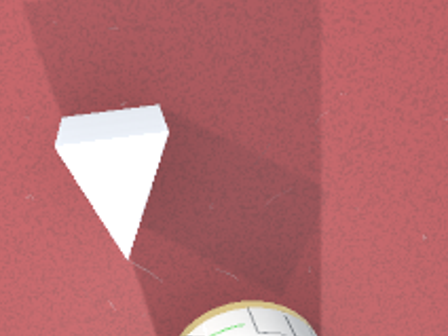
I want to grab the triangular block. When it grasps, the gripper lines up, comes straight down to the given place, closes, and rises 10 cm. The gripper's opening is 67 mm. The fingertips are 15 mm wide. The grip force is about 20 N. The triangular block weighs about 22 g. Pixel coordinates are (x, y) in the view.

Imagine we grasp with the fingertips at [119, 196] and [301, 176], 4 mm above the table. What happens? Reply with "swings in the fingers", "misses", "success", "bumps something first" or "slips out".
bumps something first
